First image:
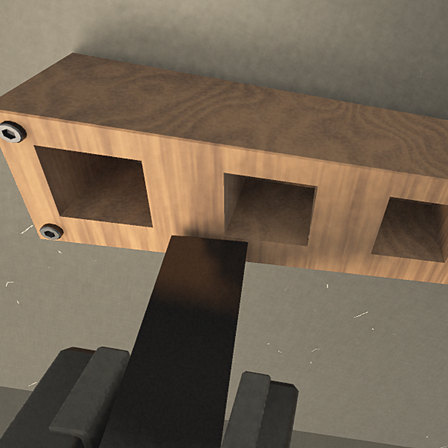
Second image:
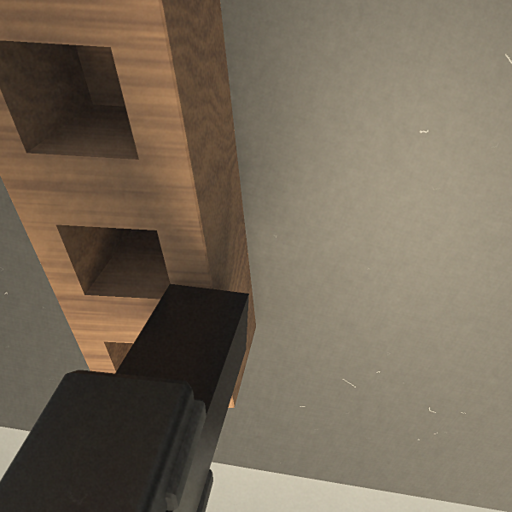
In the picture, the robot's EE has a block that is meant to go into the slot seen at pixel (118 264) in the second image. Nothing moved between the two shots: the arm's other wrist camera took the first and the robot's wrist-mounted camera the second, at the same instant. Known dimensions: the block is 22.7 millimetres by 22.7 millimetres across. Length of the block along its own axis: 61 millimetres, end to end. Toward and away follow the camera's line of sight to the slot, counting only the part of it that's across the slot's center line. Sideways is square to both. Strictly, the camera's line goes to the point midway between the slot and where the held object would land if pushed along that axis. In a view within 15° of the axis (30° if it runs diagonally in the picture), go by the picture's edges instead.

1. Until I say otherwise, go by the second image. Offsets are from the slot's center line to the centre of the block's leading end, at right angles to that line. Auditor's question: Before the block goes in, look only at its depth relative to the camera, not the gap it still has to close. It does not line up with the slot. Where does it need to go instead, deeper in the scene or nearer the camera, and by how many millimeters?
Nearer the camera, 5 mm
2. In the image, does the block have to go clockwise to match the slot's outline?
No.
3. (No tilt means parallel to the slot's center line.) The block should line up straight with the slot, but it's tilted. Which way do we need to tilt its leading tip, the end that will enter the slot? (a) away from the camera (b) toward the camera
b
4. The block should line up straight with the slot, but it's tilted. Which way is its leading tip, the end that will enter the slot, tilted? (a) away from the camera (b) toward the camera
a
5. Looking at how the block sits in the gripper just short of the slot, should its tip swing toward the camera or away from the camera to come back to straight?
Its tip should swing 6° toward the camera.
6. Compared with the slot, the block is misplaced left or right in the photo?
Right
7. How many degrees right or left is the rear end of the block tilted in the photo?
3° left.
